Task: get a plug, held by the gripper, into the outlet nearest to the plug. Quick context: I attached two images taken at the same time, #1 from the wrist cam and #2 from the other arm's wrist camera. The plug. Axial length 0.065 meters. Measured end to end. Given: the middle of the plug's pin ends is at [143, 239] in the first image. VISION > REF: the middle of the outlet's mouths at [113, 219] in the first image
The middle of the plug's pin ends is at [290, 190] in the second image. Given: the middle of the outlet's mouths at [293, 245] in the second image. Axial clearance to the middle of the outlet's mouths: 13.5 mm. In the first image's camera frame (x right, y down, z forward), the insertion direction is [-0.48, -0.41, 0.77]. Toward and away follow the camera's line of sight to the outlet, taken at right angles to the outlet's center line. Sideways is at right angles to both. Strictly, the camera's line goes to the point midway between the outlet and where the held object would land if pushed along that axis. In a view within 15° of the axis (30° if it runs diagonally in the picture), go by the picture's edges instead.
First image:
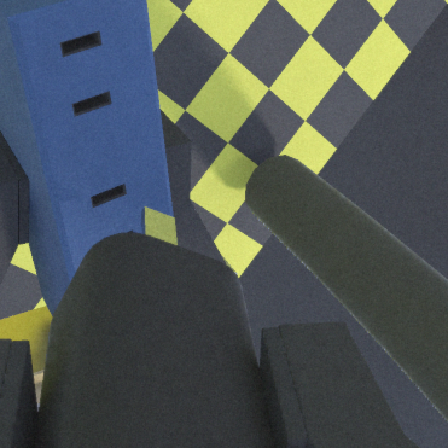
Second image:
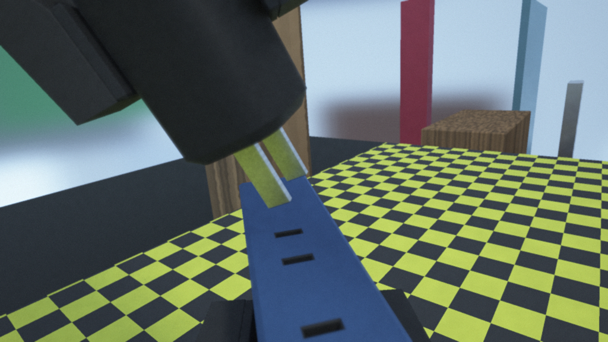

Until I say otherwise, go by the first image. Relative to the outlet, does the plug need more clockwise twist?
No.
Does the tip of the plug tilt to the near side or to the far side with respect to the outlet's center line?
far side
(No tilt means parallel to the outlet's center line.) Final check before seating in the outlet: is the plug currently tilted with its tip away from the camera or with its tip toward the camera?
It is tilted with its tip 14° away from the camera.
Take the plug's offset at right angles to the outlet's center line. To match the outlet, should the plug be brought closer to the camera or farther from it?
Farther
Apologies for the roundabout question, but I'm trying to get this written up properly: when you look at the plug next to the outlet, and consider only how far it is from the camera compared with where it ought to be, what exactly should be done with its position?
Move it farther from the camera
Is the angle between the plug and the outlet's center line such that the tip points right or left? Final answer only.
right
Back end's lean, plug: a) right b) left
b
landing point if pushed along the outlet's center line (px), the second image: [293, 236]
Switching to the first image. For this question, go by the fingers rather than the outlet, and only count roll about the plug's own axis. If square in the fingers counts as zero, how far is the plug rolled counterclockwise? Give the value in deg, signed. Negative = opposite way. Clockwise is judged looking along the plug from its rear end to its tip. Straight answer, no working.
-27
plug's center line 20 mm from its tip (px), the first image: [145, 311]
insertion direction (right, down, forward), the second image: [0.06, 0.94, 0.35]
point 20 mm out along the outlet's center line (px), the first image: [156, 277]
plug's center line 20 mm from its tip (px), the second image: [247, 121]
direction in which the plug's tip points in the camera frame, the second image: [0.48, 0.82, 0.31]
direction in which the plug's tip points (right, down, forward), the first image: [-0.07, -0.43, 0.90]
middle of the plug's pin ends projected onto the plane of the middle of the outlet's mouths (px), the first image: [114, 202]
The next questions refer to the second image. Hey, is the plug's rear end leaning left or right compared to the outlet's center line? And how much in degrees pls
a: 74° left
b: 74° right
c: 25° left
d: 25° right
c
